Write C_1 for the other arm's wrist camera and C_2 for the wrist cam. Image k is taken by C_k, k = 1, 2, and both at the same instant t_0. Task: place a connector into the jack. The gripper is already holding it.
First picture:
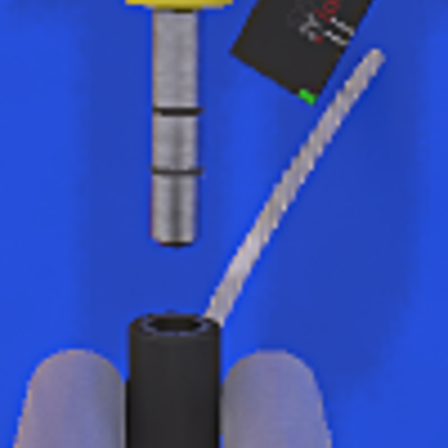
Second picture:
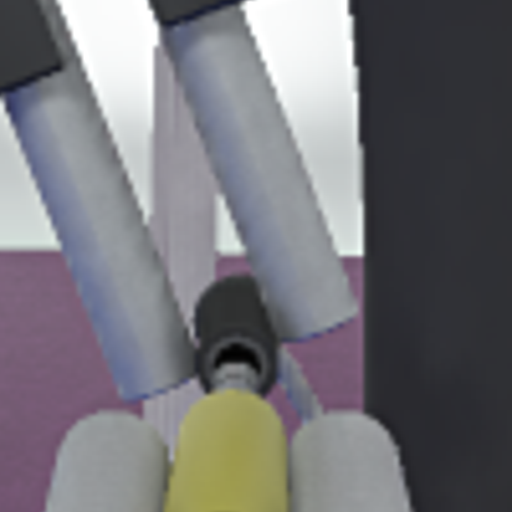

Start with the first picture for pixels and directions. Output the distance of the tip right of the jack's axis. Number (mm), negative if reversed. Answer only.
0.0
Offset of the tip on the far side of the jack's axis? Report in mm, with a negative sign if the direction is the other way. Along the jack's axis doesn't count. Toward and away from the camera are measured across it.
-0.1
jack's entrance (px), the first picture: [174, 325]
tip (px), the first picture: [176, 243]
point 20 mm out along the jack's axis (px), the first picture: [177, 169]
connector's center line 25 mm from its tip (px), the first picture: [178, 43]
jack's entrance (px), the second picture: [237, 366]
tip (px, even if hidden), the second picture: [235, 383]
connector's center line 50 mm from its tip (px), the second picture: [228, 492]
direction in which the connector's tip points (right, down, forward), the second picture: [0.07, -0.28, 0.96]
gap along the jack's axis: 10.7 mm
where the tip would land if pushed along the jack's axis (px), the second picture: [237, 365]
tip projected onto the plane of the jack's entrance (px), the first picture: [174, 325]
